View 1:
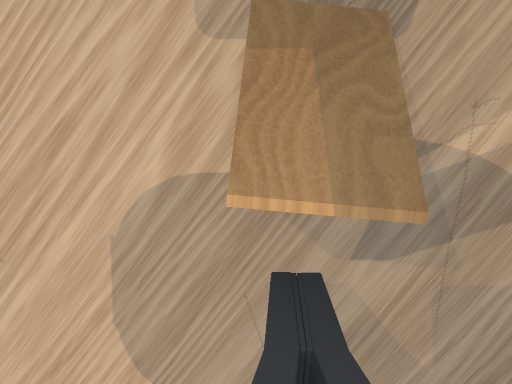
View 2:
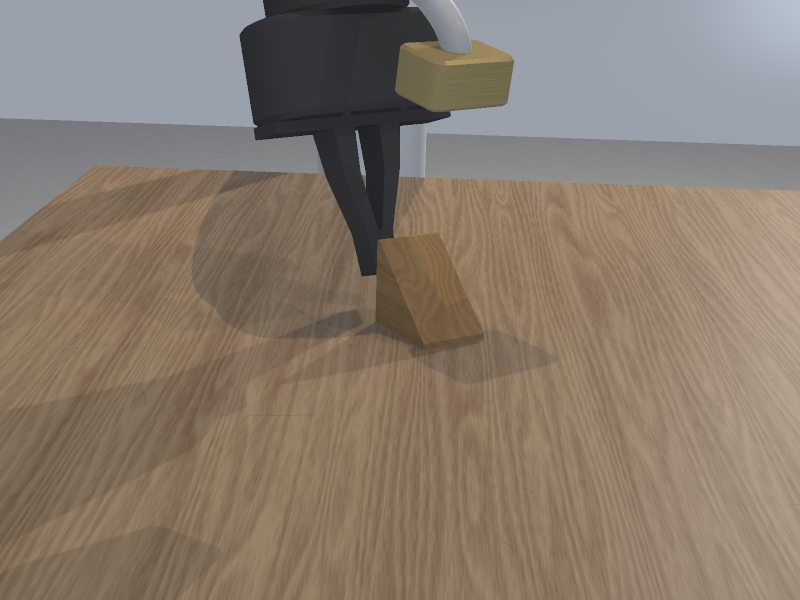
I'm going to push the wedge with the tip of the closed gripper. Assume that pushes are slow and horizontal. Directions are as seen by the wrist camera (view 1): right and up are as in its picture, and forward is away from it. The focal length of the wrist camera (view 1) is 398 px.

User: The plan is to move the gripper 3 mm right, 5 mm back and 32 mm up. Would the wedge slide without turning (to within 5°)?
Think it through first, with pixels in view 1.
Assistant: The push goes from (294, 297) to (311, 160).
In view 1, it goes mostly up.
The center of mass is at (313, 122).
The push's line passes through the center of mass.
Pushing up, through the center of mass, slides it with almost no turn.
Answer: Yes

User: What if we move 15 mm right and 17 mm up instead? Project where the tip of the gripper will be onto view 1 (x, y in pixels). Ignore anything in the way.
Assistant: (357, 224)

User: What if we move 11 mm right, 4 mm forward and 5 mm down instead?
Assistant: (336, 312)
